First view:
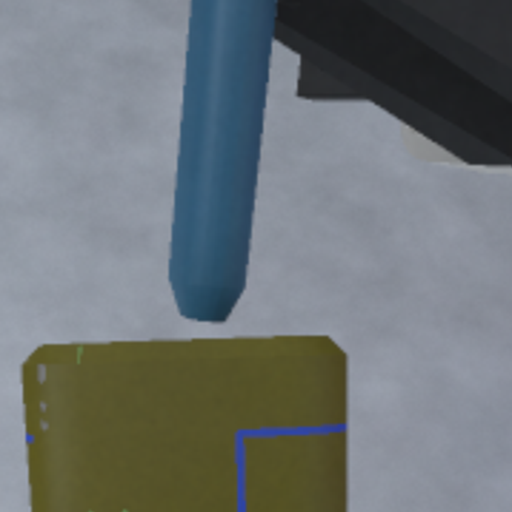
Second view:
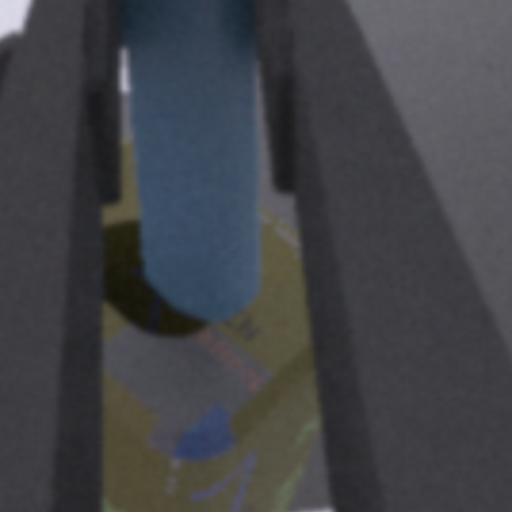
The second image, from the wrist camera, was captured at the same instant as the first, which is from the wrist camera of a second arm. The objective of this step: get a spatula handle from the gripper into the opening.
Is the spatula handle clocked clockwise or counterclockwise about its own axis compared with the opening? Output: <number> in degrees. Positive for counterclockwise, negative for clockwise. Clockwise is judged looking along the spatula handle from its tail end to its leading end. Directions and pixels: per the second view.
16

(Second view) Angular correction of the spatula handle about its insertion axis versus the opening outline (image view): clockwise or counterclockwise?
clockwise

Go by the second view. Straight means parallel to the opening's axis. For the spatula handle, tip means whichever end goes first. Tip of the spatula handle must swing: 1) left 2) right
1

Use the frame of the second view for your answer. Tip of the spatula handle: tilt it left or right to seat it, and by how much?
Left by 11°

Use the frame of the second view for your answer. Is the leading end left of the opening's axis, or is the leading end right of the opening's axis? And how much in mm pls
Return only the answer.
right, 6 mm

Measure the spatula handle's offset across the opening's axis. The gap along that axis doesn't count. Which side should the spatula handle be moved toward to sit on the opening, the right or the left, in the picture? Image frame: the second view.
left

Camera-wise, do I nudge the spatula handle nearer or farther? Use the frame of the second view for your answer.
farther
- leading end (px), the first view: (202, 317)
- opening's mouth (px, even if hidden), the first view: (206, 342)
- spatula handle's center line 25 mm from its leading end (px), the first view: (225, 78)
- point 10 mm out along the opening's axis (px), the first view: (203, 246)
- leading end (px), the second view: (204, 299)
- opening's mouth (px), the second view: (150, 276)
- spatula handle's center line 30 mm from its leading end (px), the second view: (191, 91)
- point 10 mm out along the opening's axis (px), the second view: (164, 216)
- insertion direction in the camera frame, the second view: [-0.17, 0.79, 0.59]
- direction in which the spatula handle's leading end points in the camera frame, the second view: [0.03, 0.80, 0.60]
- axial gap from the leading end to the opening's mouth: 3 mm
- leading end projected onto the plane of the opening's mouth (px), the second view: (199, 316)
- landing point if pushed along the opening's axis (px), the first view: (203, 343)
